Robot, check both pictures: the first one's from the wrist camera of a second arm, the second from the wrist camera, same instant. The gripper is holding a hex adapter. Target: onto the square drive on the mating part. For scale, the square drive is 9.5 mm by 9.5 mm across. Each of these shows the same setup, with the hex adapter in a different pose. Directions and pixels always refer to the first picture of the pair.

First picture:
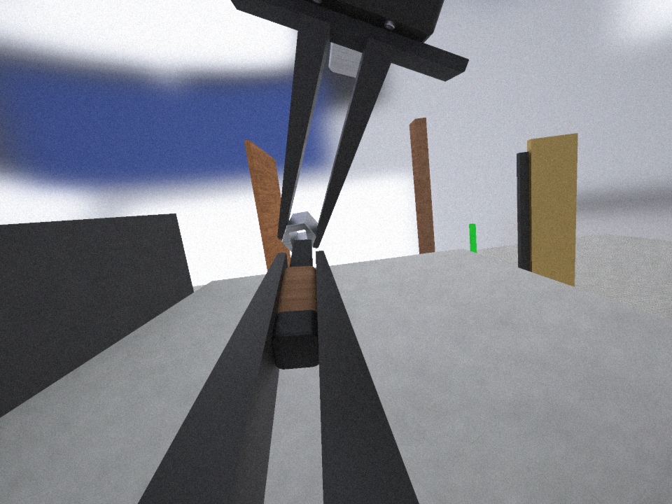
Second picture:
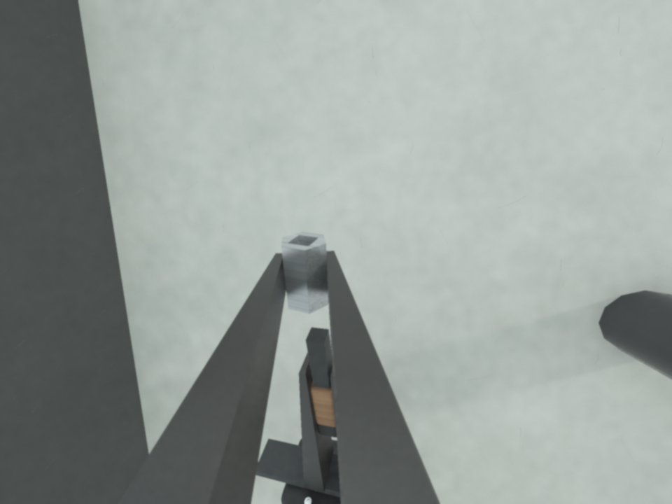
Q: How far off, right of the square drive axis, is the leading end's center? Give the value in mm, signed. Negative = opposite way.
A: -3

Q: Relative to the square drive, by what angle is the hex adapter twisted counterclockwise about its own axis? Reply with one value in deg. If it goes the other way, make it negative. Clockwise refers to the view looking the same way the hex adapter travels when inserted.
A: -8

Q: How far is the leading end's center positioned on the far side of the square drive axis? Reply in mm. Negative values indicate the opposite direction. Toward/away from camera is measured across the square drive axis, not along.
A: 3
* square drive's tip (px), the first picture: [303, 248]
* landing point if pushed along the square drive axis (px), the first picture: [297, 252]

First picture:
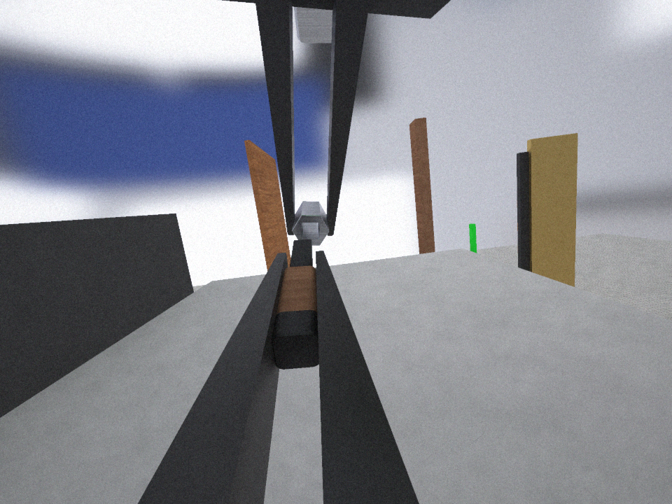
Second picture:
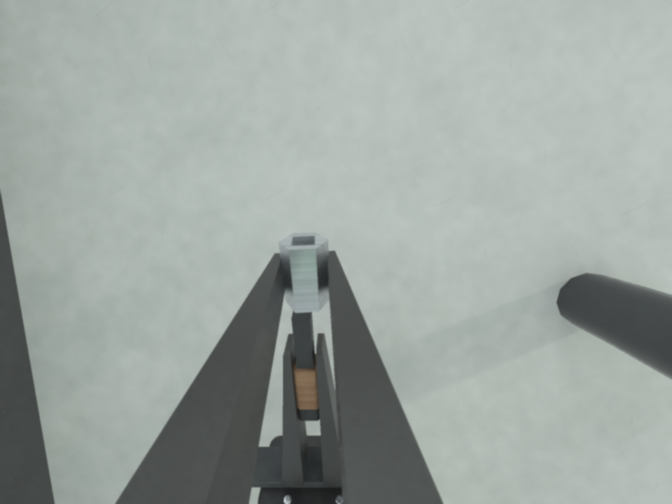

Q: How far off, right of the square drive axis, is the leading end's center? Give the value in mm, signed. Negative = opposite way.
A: 4

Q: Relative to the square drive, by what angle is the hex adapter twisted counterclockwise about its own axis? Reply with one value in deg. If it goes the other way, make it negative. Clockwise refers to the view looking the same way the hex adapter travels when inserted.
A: 4

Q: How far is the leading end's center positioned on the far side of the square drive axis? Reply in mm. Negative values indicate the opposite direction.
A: -6
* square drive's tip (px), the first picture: [303, 248]
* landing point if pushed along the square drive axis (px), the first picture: [310, 238]

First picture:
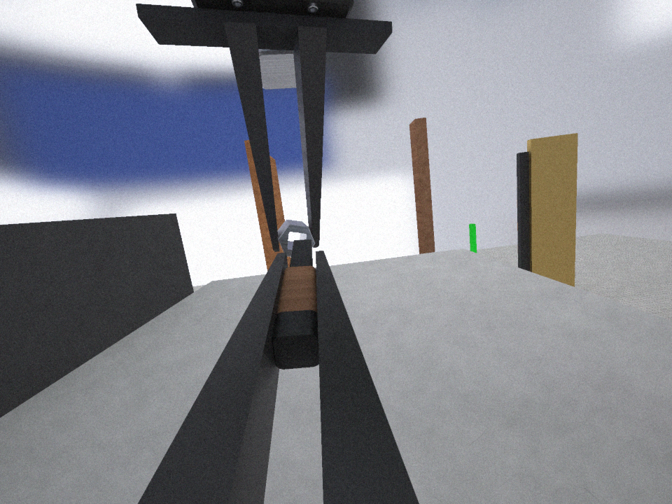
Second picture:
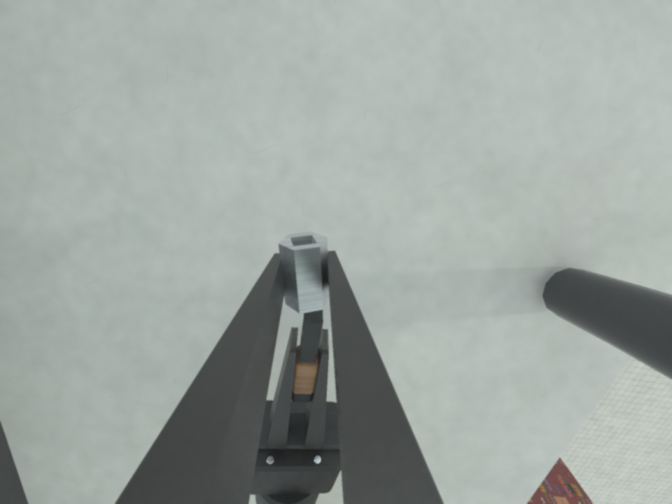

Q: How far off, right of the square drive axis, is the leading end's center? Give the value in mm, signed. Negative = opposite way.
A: -4

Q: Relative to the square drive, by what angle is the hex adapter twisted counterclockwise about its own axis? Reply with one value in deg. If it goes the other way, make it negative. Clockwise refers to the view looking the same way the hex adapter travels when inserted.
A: 12

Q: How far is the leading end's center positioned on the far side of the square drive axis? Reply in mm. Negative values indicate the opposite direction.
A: 1
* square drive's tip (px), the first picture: [303, 248]
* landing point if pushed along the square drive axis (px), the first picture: [296, 248]

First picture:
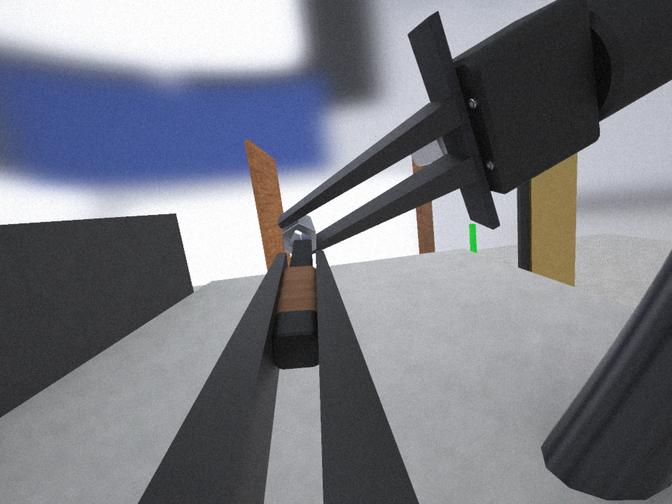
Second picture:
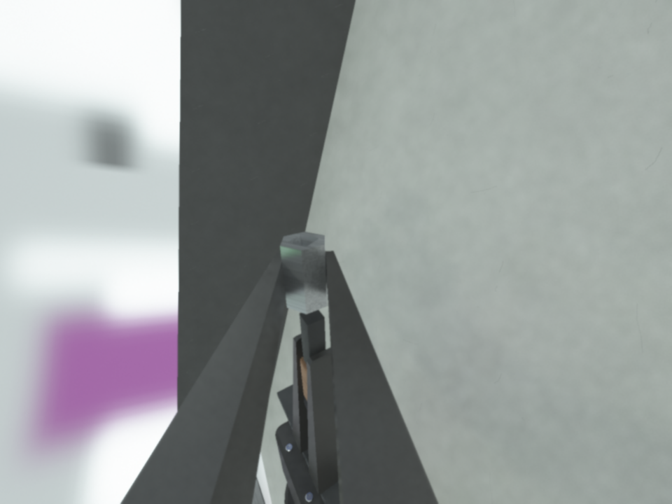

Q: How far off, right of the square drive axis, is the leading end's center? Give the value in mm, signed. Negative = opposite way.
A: -2

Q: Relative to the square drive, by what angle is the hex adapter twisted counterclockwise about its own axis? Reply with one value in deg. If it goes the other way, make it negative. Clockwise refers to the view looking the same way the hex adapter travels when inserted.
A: 31

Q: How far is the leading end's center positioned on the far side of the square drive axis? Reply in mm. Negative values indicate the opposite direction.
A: 0
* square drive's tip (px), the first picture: [303, 248]
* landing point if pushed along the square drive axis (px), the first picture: [299, 247]

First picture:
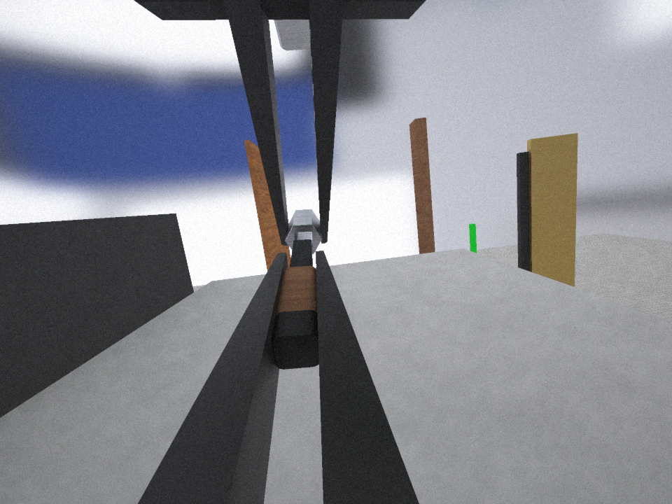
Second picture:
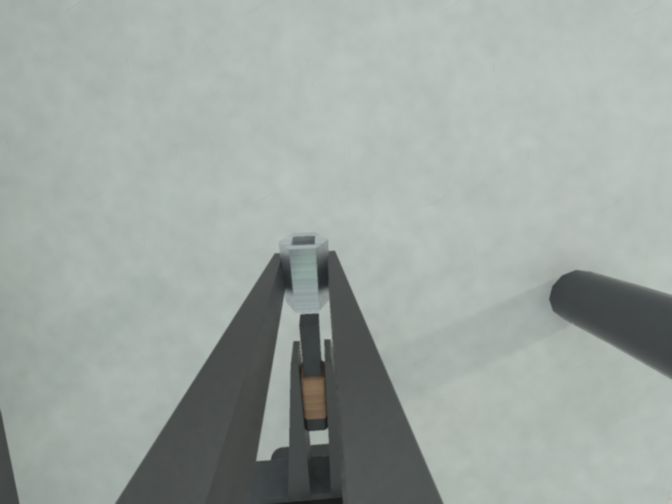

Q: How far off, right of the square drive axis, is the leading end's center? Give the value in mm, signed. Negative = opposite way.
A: 0

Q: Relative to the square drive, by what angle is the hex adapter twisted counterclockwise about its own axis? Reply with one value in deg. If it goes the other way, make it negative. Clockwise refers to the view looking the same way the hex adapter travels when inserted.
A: 0

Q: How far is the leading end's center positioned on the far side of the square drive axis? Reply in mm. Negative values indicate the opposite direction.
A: 0
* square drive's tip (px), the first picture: [303, 248]
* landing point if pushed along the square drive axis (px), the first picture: [303, 248]

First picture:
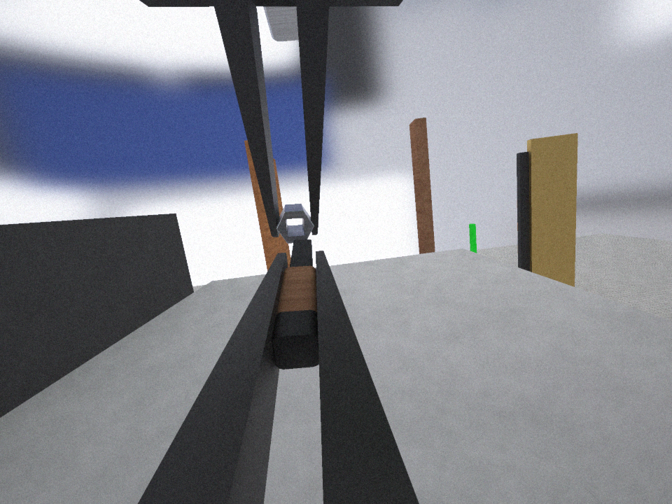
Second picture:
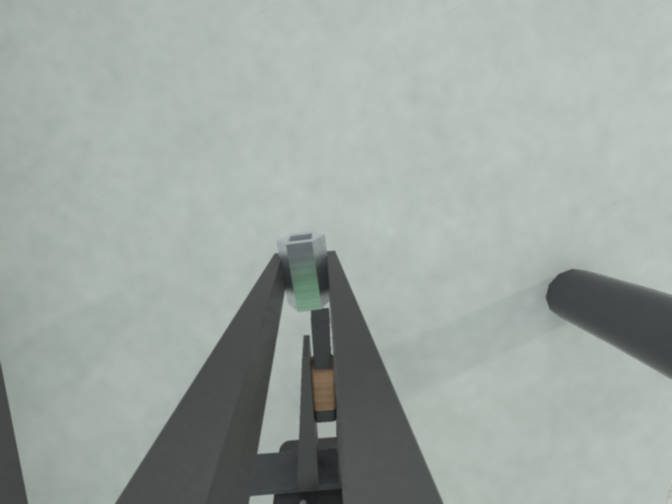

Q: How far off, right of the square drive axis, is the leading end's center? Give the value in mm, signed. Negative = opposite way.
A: -5

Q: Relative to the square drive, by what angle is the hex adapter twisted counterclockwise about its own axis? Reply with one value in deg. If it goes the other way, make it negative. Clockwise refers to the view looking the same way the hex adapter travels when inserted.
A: 0

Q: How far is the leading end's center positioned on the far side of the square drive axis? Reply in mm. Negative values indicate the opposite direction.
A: -6
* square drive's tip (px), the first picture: [303, 248]
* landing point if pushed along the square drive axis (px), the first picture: [294, 235]
